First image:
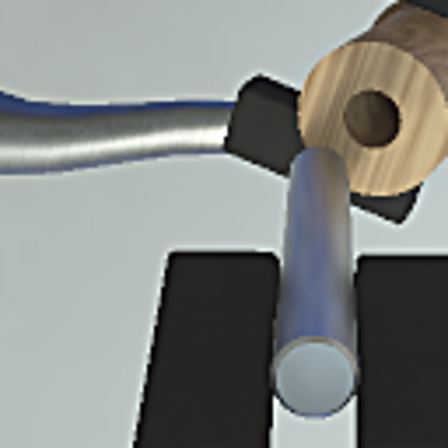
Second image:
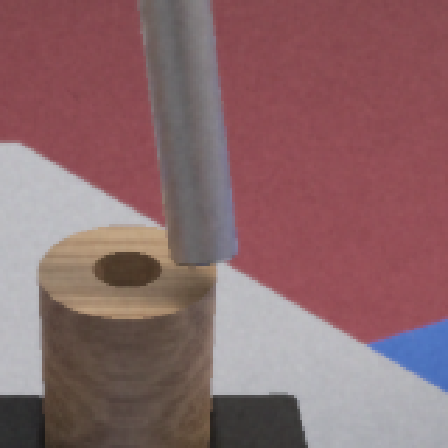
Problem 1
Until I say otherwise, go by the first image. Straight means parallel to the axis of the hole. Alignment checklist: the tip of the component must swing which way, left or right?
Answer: right
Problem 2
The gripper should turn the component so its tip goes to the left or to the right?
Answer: So the tip goes to the right.
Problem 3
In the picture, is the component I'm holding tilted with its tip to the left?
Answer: Yes
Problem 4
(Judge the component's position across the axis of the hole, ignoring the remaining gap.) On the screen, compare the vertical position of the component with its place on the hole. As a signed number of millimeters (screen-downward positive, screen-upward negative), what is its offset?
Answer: +6.7 mm
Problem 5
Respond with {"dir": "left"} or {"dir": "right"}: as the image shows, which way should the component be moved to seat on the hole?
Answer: {"dir": "right"}
